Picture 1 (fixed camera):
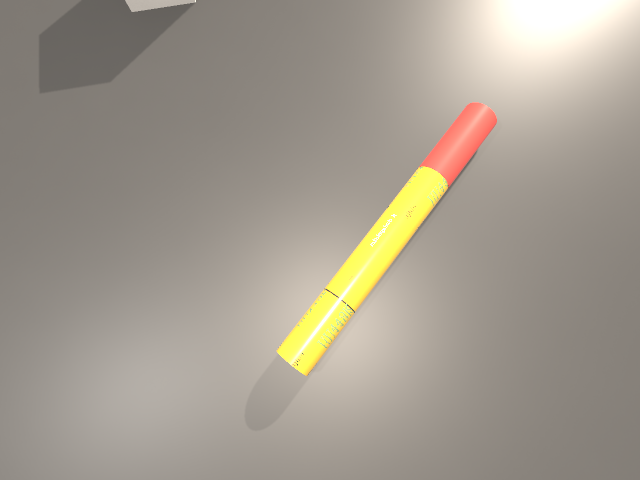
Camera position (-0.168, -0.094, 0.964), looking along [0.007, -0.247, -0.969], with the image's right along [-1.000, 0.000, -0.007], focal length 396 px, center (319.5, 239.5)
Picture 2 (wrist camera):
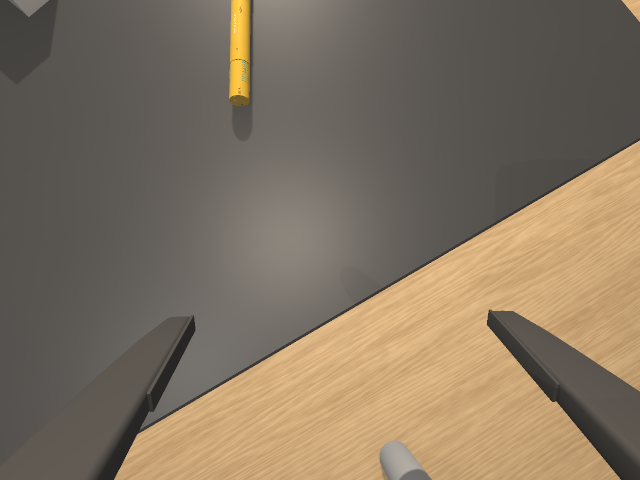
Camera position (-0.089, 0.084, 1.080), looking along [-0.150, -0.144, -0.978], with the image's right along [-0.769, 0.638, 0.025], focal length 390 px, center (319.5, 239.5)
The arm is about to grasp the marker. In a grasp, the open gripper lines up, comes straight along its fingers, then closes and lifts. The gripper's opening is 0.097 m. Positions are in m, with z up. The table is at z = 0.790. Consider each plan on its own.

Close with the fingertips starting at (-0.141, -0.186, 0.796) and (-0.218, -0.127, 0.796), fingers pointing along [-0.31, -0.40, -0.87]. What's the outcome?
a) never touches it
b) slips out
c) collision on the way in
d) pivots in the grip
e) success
e

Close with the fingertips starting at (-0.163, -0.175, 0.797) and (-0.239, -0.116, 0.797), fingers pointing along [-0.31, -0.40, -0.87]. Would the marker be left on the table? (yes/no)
no

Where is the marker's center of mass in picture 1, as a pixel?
(393, 229)

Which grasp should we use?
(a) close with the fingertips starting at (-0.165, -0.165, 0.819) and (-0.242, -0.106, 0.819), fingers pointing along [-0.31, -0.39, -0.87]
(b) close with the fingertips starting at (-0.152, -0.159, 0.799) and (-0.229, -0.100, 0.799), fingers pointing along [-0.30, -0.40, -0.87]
(b)

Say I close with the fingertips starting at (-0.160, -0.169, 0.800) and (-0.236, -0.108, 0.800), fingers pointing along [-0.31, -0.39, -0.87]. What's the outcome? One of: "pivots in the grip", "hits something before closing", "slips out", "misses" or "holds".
holds

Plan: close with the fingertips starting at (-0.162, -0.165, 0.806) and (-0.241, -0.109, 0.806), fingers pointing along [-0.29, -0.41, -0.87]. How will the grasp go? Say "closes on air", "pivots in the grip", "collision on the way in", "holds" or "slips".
slips

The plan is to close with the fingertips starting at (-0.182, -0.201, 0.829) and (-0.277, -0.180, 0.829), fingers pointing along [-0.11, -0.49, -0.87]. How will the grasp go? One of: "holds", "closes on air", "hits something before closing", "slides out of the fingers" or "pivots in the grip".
closes on air

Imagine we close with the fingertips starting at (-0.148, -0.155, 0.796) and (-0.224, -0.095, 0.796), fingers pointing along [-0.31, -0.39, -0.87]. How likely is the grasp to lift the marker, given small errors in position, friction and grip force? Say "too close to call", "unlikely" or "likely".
likely

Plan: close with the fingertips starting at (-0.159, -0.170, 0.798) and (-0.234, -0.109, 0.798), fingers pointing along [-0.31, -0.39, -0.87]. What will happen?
It's held firmly, and lifts cleanly.
